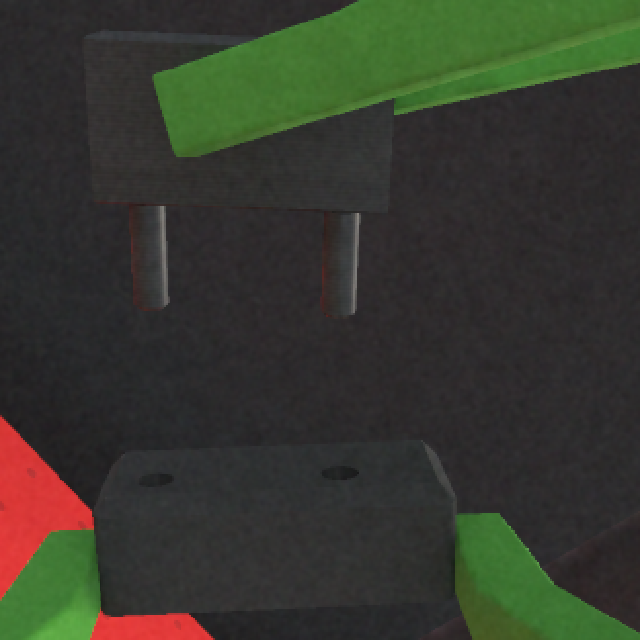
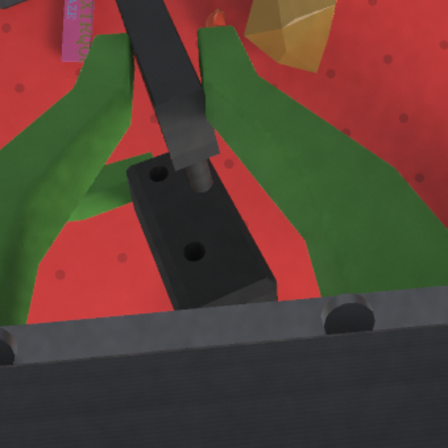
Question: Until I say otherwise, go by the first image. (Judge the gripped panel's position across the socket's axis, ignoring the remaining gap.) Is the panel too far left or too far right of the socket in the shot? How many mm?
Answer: Right, 1 mm

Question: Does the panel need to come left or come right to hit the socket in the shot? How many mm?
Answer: Left, 1 mm

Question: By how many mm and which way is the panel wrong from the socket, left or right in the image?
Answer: 1 mm right

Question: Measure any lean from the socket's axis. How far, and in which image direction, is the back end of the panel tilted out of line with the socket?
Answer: 3° to the right

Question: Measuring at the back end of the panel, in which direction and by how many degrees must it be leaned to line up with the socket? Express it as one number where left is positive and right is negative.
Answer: +3°

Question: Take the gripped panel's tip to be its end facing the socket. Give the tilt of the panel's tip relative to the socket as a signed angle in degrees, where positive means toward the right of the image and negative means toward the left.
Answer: -3°

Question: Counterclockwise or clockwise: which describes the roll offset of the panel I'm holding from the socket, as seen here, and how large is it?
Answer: Clockwise, 5°.

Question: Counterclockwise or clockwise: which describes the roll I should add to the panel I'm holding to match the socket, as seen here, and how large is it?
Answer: Counterclockwise, 5°.

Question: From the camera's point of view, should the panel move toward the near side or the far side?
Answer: Toward the near side.

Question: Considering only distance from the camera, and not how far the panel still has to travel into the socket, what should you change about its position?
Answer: Move it closer to the camera

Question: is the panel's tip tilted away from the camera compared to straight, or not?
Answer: yes

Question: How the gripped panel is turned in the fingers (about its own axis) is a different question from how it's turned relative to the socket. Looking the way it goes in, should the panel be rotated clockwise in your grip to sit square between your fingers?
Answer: Yes

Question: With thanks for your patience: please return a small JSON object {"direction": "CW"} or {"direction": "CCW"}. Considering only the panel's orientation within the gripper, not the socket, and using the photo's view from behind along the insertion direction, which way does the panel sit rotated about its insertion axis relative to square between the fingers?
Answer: {"direction": "CCW"}

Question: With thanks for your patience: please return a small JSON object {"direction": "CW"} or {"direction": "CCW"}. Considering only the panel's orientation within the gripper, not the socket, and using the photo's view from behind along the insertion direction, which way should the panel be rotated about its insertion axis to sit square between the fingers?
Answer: {"direction": "CW"}
